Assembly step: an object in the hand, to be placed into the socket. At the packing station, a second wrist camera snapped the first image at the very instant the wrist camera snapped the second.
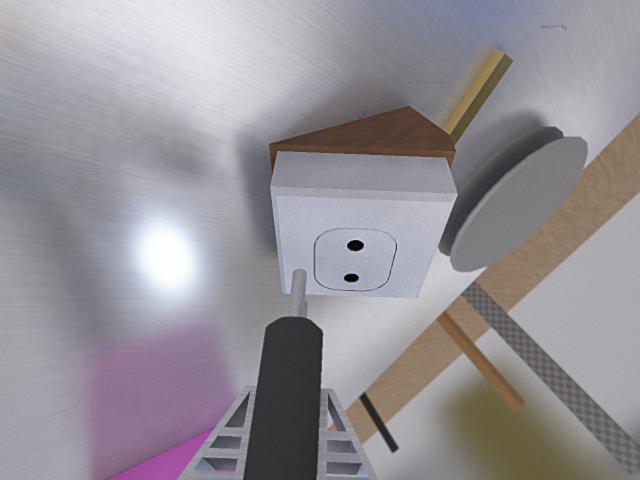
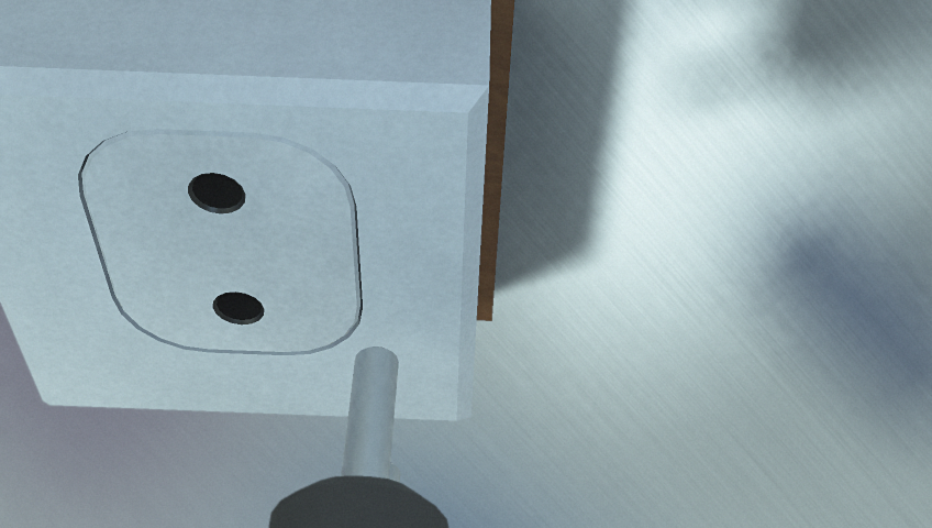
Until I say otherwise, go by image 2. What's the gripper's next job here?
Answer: Swing the object's tail end 4° away from the viewer, pivoting on its tip. Move the object 19 mm to the left and 3 mm toward the viewer. Then push it straight in.
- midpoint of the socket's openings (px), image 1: [353, 262]
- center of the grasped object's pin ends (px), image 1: [301, 287]
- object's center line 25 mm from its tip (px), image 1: [294, 363]
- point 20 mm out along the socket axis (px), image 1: [354, 309]
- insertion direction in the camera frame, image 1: [0.03, -0.74, 0.67]
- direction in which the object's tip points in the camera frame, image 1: [0.03, -0.79, 0.62]
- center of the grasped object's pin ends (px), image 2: [379, 416]
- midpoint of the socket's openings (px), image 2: [228, 254]
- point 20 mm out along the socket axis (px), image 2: [195, 402]
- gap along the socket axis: 17 mm
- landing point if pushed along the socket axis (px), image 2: [390, 296]
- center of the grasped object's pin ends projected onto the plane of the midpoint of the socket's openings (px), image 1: [304, 249]
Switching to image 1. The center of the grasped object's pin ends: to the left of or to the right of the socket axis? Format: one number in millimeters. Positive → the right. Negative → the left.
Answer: -18
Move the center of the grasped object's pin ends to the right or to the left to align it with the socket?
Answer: right
